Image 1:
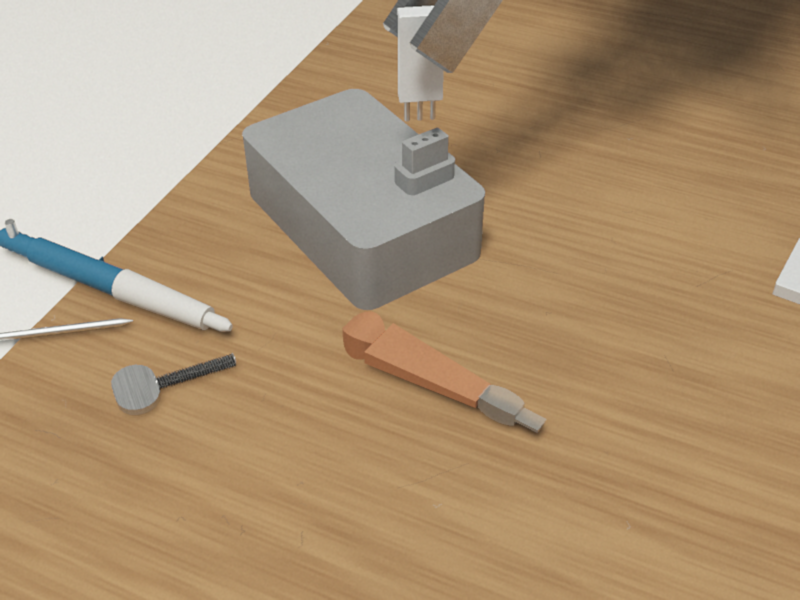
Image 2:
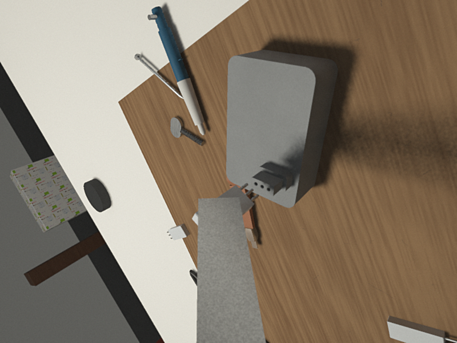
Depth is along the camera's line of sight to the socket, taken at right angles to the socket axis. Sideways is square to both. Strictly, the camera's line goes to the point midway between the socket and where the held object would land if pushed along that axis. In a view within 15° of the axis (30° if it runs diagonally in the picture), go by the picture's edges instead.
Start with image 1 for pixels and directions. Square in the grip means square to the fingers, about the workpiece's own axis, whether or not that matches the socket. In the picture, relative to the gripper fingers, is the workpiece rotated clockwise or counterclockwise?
It's rotated clockwise.

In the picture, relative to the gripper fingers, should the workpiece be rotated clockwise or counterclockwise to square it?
It should be rotated counterclockwise.

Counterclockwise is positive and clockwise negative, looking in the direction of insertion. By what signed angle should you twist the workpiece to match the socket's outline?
+28°

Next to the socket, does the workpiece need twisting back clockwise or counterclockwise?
counterclockwise

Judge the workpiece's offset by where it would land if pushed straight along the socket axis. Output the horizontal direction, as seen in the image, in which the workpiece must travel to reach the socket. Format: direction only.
right

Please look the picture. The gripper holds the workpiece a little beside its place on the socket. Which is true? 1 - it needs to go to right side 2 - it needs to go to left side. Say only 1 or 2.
1

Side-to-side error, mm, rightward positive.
-1.5 mm
